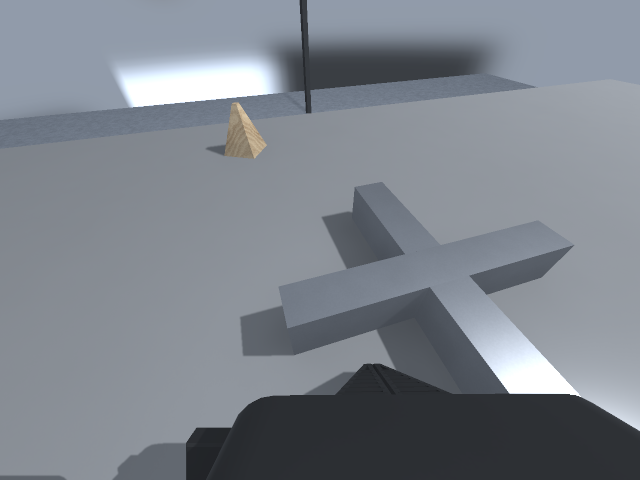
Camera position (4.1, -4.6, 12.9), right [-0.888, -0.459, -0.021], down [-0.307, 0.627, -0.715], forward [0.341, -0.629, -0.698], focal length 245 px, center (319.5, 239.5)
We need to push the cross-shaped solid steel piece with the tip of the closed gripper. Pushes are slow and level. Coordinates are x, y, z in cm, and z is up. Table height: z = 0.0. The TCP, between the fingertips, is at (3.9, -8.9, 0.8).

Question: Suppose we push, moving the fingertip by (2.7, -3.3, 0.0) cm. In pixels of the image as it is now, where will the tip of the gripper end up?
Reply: (345, 294)

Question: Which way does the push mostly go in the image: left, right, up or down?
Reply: up

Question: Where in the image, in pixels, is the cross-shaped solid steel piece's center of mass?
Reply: (427, 281)

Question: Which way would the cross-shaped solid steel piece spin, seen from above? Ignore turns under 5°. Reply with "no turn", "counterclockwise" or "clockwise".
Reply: clockwise
